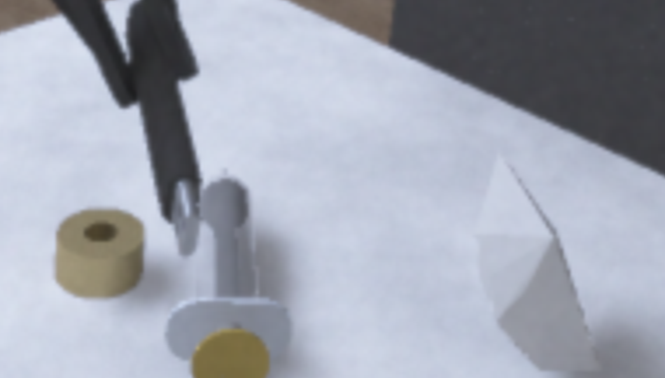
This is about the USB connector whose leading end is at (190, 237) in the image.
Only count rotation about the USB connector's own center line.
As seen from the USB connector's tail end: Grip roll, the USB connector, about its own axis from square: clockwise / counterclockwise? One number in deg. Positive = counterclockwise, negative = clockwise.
30.5
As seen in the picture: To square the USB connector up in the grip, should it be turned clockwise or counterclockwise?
Counterclockwise
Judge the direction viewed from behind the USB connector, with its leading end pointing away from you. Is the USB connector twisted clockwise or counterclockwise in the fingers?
Counterclockwise
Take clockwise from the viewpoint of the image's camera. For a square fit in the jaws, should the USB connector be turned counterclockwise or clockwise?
Counterclockwise
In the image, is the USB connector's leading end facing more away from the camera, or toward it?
Toward
